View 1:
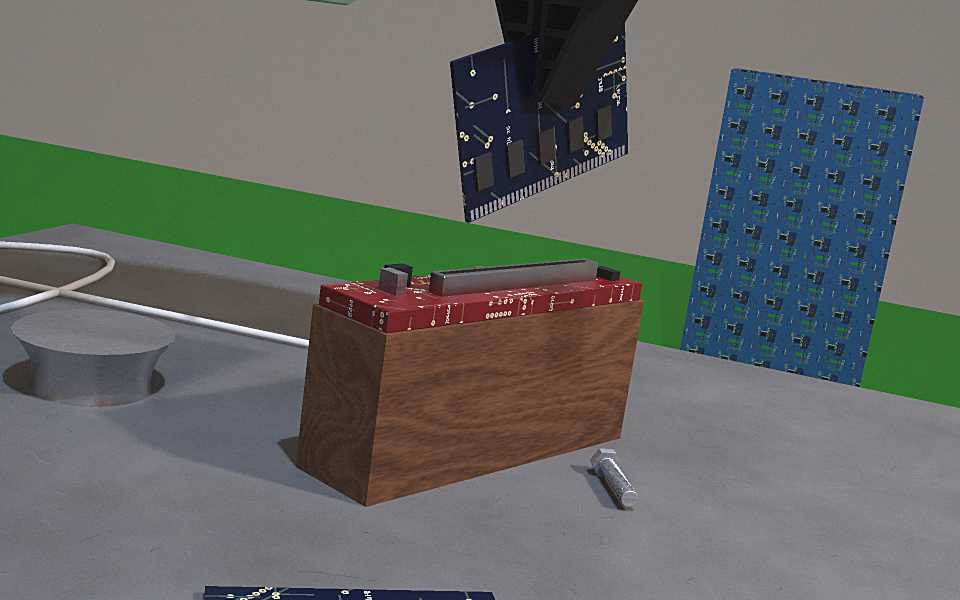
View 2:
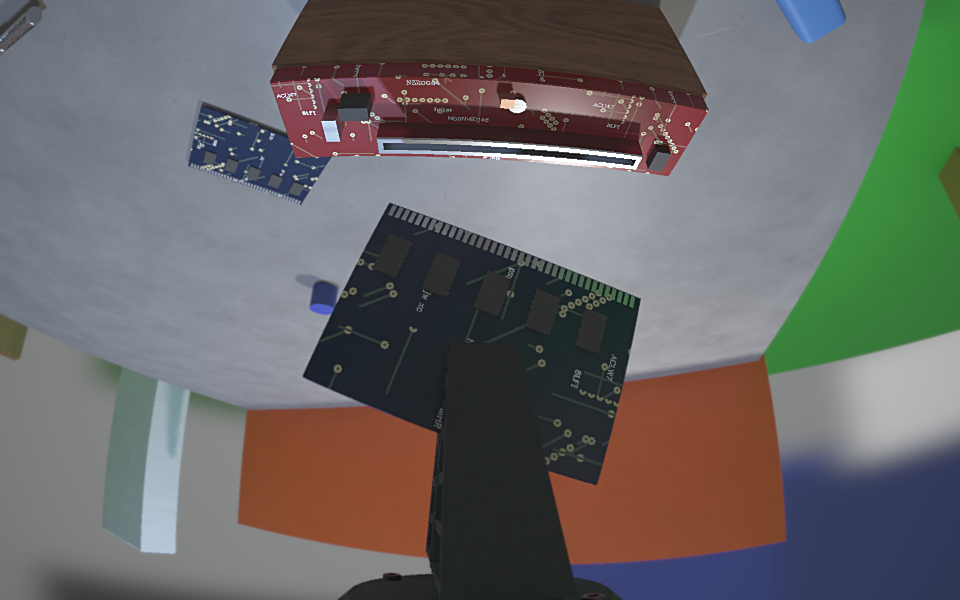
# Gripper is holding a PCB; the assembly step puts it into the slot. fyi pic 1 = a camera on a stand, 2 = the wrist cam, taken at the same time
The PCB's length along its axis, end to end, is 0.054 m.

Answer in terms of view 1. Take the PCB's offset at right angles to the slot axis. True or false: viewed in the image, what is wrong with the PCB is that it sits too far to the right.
True

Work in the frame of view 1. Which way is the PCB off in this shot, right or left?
It's off to the right.

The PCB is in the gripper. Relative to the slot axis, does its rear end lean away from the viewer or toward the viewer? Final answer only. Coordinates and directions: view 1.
Toward

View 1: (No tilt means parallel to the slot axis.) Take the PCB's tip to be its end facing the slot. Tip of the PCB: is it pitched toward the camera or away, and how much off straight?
Away, 15°

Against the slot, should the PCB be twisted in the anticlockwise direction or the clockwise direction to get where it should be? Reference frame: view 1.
anticlockwise

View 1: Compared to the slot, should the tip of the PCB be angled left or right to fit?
Left.

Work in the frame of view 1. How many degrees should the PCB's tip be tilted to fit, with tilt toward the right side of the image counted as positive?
-11°

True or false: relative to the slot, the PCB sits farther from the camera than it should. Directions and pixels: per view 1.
False

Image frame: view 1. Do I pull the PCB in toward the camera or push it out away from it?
Push it out away from the camera, 4.5 mm.
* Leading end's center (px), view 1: (550, 186)
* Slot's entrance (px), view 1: (520, 266)
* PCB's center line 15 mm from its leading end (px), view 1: (548, 145)
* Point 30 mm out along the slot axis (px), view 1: (532, 182)
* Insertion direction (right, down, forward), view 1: [-0.14, 0.96, 0.23]
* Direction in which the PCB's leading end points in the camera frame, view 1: [0.08, 0.88, 0.47]
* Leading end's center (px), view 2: (516, 250)
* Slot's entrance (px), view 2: (513, 151)
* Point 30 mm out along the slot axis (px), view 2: (518, 234)
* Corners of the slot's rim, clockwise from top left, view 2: (384, 143), (635, 159), (632, 165), (384, 150)
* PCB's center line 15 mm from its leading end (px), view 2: (500, 296)
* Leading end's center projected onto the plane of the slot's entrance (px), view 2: (512, 168)
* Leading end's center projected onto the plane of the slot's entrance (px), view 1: (537, 271)

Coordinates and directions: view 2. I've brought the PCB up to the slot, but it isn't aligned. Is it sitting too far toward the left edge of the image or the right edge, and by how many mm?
The left edge, 0.7 mm

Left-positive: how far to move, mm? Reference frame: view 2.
-0.7 mm
